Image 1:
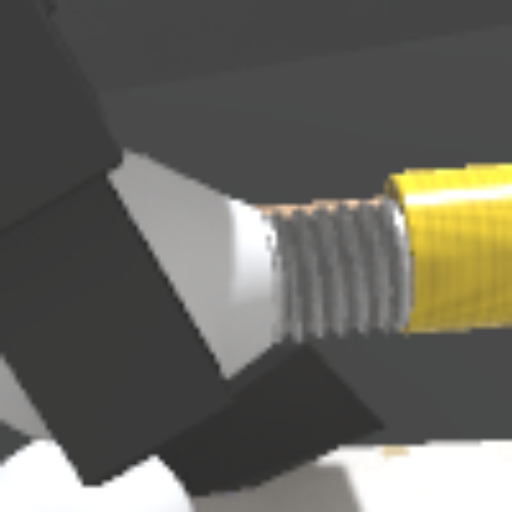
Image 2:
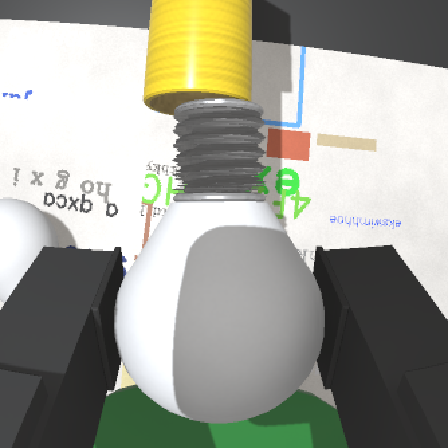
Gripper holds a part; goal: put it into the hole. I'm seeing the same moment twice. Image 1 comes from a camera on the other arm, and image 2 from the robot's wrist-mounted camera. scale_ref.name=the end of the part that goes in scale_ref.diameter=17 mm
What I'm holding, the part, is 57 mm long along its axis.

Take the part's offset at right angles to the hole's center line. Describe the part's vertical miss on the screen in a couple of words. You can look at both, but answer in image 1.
Too far down

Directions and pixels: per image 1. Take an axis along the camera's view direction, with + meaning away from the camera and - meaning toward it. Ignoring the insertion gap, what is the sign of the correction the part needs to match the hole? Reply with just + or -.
+

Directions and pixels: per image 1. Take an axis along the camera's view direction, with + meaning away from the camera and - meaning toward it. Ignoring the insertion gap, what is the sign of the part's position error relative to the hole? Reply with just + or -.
-

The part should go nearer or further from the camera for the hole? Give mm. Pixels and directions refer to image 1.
Further, 3.9 mm.

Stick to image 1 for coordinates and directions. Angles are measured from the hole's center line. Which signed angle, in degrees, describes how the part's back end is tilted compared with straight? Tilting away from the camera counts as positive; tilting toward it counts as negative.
-2°
